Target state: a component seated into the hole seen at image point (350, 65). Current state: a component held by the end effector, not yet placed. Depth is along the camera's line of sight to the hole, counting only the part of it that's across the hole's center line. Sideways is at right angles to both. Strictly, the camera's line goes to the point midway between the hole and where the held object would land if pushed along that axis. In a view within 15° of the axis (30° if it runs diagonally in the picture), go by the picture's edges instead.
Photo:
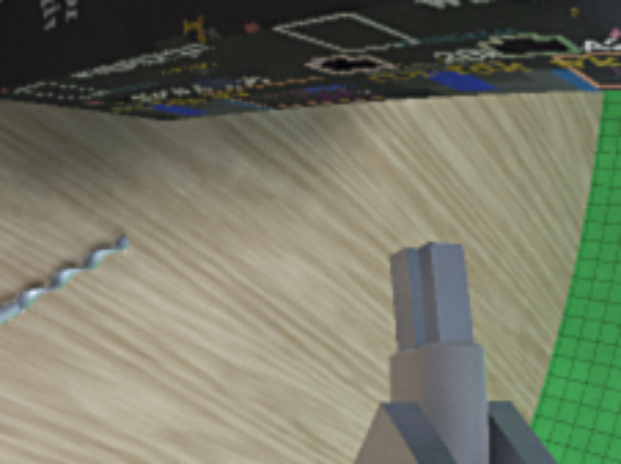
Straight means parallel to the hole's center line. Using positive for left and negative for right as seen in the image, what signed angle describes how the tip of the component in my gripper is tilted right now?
10.6°
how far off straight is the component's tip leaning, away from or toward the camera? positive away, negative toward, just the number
+16.0°
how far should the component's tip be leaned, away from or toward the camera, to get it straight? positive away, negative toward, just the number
-16.0°
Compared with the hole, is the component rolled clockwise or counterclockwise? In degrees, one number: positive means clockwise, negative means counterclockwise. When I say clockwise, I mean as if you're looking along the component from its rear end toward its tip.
-22.8
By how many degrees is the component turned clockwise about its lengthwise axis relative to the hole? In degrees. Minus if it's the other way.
-22.8
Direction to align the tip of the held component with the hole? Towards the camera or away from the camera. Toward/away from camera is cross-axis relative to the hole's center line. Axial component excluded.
Away
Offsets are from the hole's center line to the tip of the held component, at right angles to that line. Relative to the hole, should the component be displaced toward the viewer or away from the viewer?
Away from the viewer
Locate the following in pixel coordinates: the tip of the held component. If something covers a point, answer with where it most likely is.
(425, 253)
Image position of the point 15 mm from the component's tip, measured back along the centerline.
(434, 350)
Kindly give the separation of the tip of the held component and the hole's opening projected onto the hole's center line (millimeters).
30.7
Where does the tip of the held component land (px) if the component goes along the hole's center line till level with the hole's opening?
(429, 55)
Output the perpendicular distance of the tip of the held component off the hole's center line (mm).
16.8
